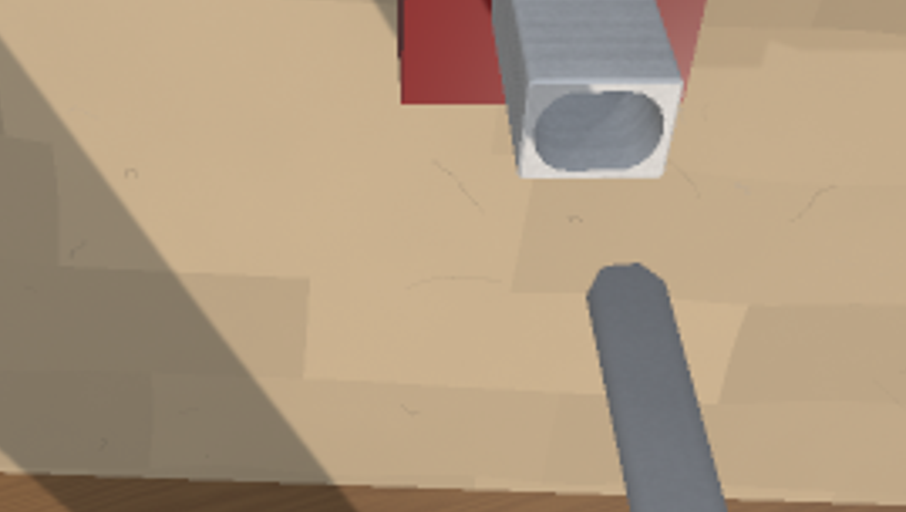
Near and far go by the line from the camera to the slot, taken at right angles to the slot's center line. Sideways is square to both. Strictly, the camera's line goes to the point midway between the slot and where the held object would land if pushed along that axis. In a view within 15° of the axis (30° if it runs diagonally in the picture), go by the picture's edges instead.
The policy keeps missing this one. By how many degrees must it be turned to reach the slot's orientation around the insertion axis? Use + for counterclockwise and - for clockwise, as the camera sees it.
-6°

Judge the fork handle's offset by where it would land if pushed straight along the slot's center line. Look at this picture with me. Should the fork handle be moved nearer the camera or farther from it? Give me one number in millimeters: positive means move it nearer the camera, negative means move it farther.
+12 mm

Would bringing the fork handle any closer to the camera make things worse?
No

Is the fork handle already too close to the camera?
No
